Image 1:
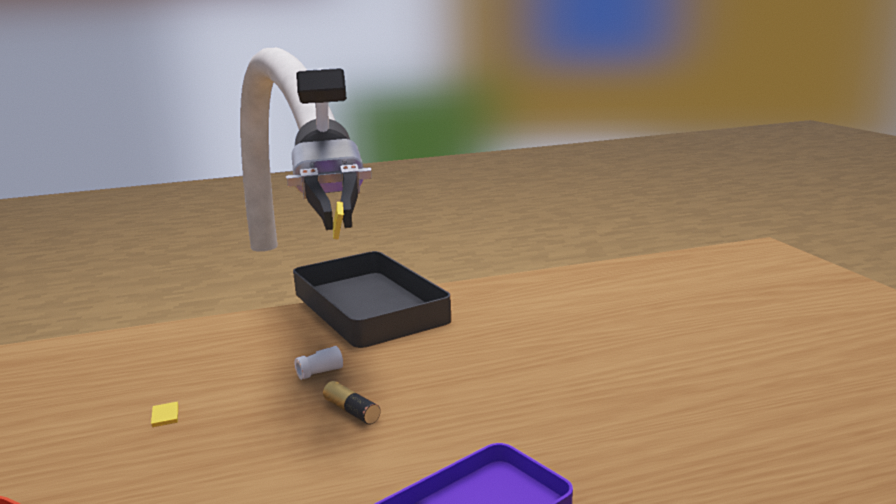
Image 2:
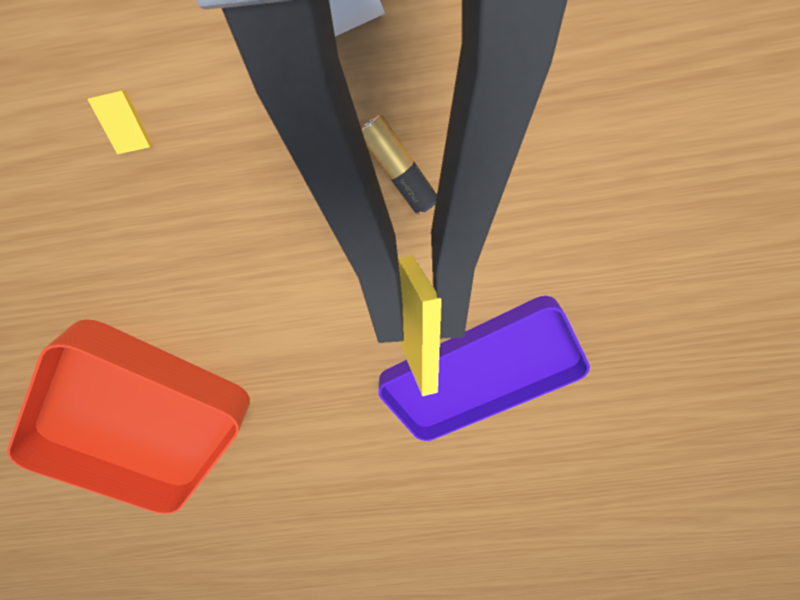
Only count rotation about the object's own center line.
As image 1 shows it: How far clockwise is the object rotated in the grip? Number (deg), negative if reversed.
+15
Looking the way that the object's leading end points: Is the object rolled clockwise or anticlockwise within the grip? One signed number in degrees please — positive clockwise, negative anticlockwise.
-15
